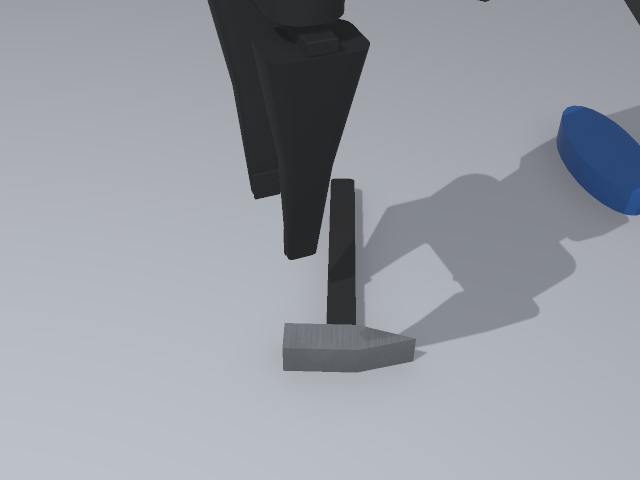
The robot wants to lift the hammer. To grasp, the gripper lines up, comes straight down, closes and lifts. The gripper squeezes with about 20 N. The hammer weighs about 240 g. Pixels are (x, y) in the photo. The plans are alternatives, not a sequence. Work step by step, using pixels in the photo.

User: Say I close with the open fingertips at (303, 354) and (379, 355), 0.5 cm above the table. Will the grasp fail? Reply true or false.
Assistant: Way in: a finger hits the hammer at (299, 345).
Answer: true

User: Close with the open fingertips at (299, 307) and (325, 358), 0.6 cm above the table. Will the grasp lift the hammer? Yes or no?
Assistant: Way in: a finger hits the hammer at (337, 342).
Answer: No

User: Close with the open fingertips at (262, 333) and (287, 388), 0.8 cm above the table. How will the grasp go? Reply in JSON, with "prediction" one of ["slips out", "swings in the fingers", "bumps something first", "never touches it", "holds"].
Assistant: Way in: clear.
The fingers overlap it by 1.3 cm from their tips.
They meet a corner or a slope.
That's too steep for friction to hold.
Answer: {"prediction": "slips out"}

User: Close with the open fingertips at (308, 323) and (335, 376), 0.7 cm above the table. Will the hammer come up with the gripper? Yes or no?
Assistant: Way in: clear.
The fingers overlap it by 1.4 cm from their tips.
Width at the pads: 2.7 cm
Once gripped, the pads press on it about 15° from head-on.
Weight: about 240 g
Center of mass: (337, 335), 1.2 cm horizontally from the middle of where it's gripped
The pads can hold that.
Answer: Yes

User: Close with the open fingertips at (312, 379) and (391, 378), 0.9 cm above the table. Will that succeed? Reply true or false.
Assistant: Way in: clear.
Between the pads: nothing. They close 0.5 cm to the side of it.
Answer: false
